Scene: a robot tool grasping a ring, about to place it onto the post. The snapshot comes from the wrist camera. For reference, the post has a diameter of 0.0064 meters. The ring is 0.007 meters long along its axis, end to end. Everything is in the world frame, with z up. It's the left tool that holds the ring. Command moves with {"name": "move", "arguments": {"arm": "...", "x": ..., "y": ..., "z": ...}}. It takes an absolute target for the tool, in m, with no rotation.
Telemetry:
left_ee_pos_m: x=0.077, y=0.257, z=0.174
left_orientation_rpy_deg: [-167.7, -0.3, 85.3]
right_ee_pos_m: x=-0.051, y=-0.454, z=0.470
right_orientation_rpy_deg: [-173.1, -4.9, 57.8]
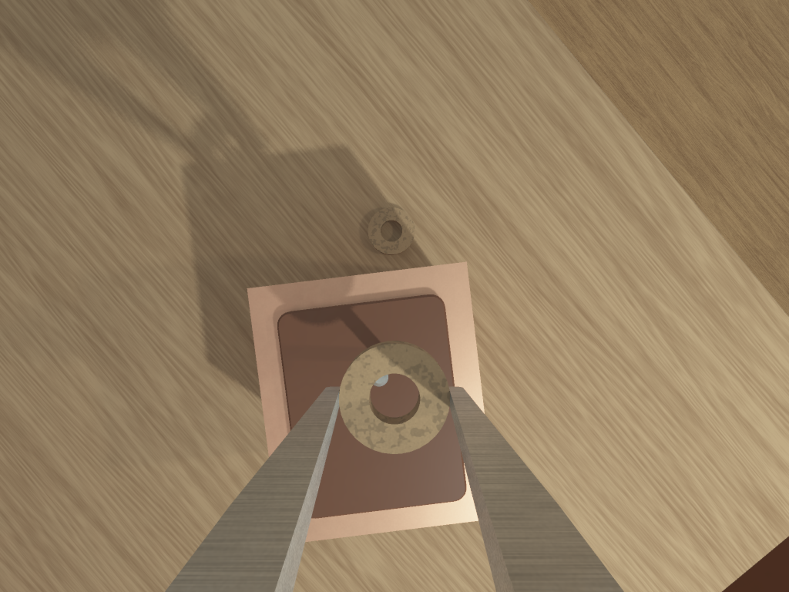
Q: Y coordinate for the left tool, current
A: 0.257 m
